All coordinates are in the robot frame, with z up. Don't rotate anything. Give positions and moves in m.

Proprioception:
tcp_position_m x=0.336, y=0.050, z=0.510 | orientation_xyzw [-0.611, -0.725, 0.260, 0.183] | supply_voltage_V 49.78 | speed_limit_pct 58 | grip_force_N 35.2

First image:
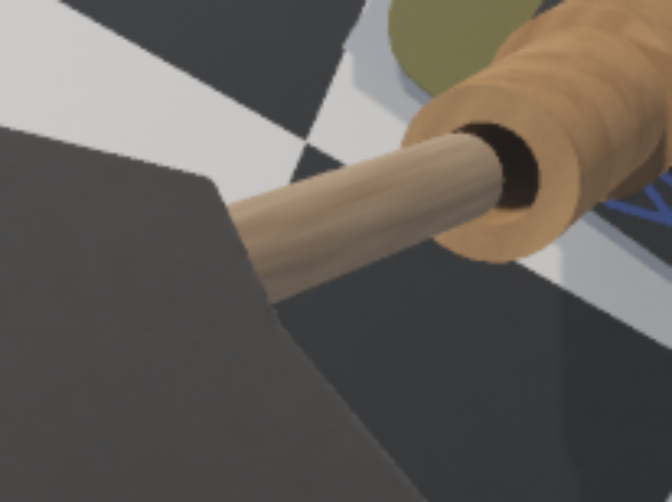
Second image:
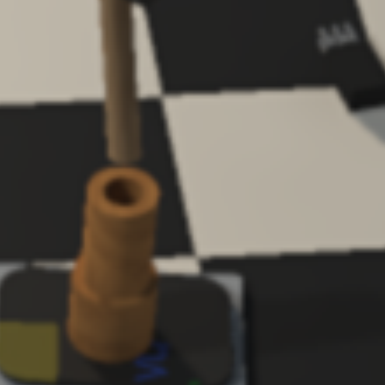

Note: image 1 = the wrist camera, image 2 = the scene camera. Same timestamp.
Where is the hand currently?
x=0.336, y=0.050, z=0.510
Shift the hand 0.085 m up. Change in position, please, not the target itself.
x=0.000, y=0.000, z=0.085
